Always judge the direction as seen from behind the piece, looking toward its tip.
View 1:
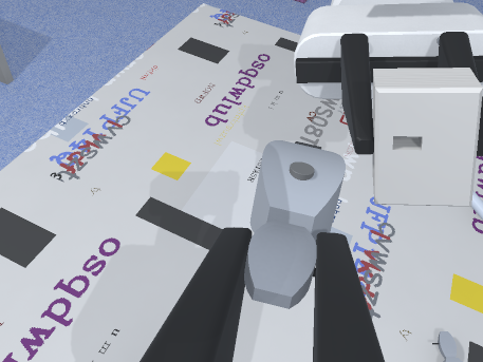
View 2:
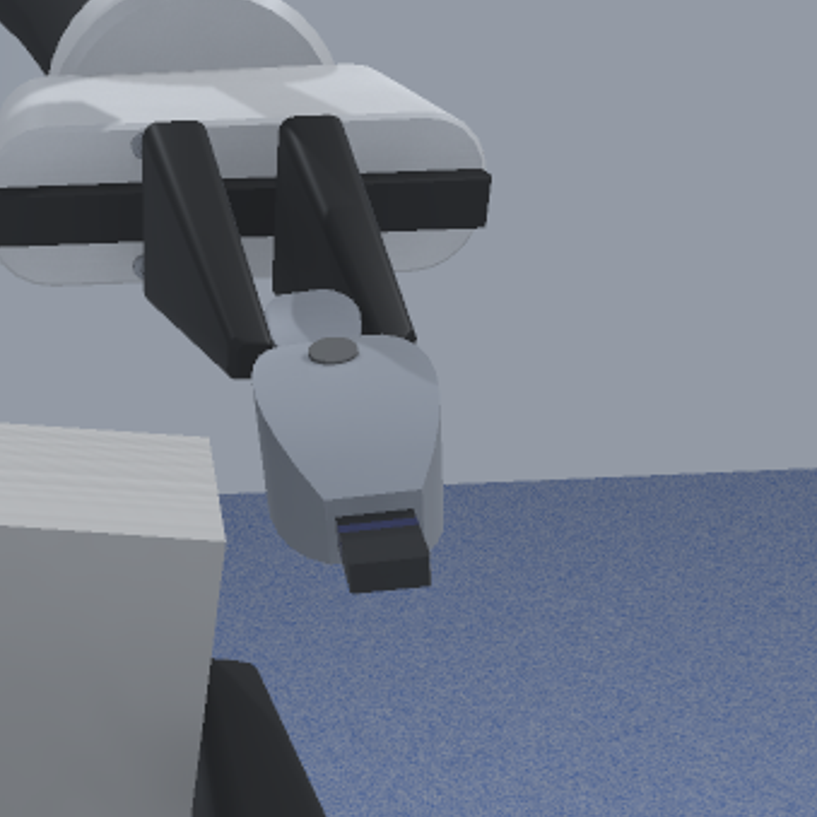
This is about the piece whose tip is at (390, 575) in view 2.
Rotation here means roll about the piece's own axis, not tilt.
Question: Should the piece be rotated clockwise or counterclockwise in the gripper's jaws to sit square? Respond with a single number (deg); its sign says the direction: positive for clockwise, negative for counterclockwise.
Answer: -9
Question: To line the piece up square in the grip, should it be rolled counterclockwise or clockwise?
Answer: Counterclockwise
